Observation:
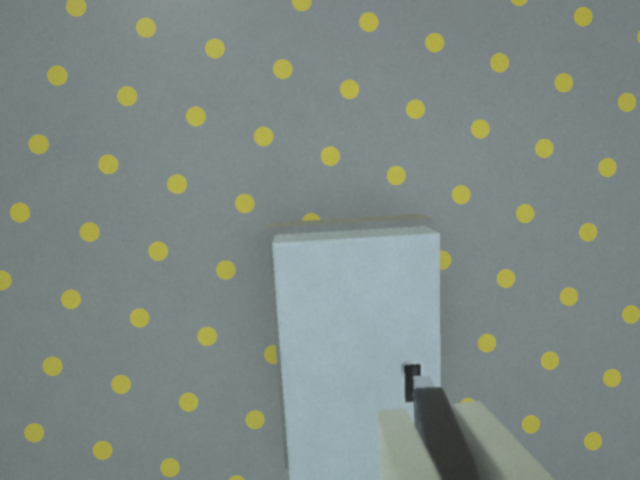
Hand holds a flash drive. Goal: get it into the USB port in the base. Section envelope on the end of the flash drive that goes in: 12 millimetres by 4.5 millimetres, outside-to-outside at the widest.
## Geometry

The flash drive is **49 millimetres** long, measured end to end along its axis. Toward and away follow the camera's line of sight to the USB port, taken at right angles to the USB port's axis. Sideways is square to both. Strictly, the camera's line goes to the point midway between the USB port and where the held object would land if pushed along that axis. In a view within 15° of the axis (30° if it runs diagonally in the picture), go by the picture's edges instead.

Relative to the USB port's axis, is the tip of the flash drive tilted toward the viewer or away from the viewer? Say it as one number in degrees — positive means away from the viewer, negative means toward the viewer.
8

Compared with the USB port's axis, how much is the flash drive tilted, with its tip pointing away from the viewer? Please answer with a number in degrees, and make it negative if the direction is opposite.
8

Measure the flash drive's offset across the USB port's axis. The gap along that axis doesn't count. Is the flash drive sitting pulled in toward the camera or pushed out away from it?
Pulled in toward the camera, 2.7 mm.

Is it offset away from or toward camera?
Toward

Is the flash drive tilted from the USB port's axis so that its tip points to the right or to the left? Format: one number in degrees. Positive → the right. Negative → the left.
5

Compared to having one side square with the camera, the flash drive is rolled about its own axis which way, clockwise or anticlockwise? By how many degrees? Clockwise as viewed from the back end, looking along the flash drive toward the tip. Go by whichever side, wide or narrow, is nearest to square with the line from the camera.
clockwise, 14 degrees
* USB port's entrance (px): x=412, y=383
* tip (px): x=422, y=396
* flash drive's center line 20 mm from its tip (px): x=435, y=435
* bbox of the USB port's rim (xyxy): [404, 363, 421, 402]
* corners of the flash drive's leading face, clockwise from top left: x=413, y=375, x=430, y=375, x=431, y=416, x=415, y=417
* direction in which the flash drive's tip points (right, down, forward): [0.09, -0.09, 0.99]
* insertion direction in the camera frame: [-0.05, -0.17, 0.98]
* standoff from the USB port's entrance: 12.5 mm
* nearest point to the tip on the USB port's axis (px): x=424, y=405
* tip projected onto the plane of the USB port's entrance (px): x=411, y=374
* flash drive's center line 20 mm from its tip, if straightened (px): x=446, y=441
